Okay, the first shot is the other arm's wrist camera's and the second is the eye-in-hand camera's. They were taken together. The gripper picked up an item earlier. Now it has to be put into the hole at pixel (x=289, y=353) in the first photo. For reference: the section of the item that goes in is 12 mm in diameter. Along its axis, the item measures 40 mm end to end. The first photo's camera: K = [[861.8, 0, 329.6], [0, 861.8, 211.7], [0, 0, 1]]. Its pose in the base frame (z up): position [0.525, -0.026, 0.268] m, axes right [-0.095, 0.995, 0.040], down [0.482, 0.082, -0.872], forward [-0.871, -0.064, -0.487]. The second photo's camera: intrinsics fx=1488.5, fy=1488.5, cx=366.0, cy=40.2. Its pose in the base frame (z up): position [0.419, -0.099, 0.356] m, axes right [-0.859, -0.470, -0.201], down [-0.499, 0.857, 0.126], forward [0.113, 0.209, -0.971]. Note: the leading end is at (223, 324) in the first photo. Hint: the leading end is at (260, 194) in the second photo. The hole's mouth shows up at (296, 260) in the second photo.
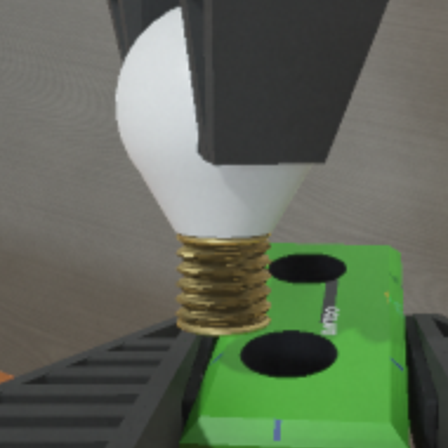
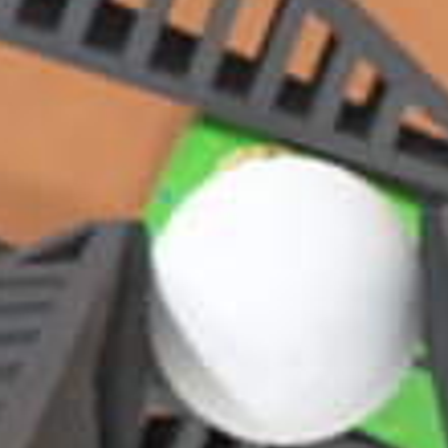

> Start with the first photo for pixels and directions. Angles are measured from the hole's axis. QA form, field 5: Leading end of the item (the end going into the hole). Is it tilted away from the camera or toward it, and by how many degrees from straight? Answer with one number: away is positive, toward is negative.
-12.2°
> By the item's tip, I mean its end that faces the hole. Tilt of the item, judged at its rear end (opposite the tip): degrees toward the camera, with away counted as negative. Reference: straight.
-12.2°
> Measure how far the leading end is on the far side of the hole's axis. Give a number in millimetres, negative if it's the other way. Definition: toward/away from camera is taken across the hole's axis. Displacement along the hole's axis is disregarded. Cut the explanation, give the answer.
-6
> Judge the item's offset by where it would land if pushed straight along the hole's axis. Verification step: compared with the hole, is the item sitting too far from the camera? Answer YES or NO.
NO
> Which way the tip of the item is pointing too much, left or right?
It points too much to the left.
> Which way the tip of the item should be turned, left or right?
It should be turned to the right.
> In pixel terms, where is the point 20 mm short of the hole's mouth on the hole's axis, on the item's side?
(287, 214)
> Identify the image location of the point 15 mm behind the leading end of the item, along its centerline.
(224, 205)
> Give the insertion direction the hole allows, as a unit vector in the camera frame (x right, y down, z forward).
[0.00, 0.94, 0.34]
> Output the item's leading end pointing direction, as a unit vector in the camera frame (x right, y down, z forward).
[-0.02, 0.99, 0.13]
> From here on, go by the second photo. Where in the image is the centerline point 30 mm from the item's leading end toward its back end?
(290, 312)
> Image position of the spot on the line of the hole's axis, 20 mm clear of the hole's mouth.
(281, 319)
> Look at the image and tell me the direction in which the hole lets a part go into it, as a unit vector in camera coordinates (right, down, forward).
[0.03, -0.16, 0.99]
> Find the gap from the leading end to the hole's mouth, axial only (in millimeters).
8 mm
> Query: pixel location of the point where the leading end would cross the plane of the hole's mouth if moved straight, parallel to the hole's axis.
(267, 176)
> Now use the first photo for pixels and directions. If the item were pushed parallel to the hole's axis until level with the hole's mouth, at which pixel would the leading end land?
(226, 379)
